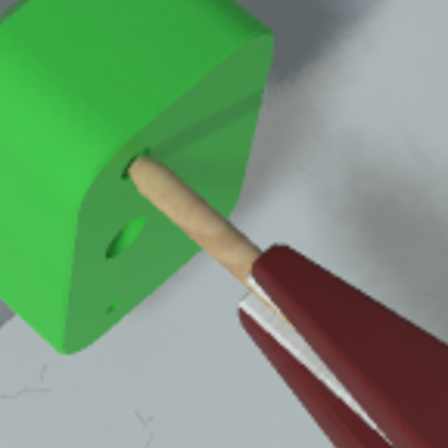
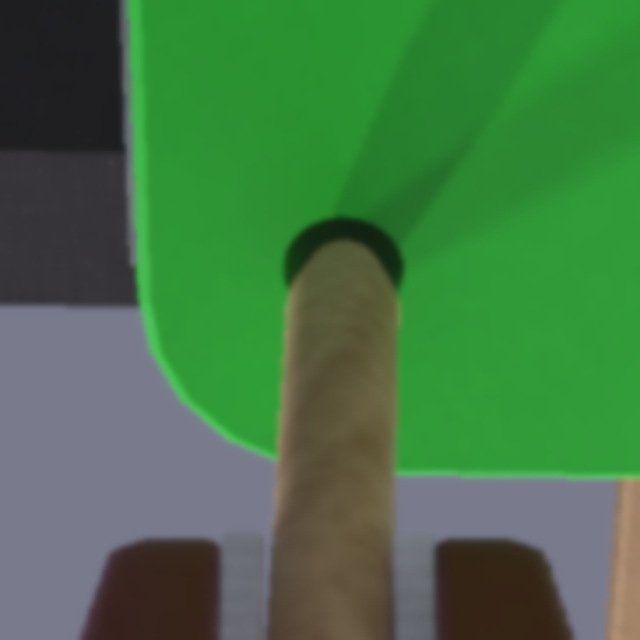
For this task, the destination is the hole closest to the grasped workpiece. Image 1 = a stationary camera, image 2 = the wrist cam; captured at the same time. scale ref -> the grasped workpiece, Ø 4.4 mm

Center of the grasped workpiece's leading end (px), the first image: (137, 164)
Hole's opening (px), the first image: (136, 163)
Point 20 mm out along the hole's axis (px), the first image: (259, 271)
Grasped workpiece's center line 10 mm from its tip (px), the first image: (197, 218)
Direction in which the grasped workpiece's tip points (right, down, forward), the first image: [-0.67, -0.65, 0.35]
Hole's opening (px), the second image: (343, 269)
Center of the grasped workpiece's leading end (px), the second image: (344, 272)
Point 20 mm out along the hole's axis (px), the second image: (328, 550)
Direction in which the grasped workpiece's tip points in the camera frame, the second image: [0.02, -0.56, 0.83]
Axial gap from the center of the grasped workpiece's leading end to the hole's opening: 0.000 m
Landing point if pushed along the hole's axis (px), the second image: (344, 270)
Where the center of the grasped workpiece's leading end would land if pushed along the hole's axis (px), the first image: (136, 163)
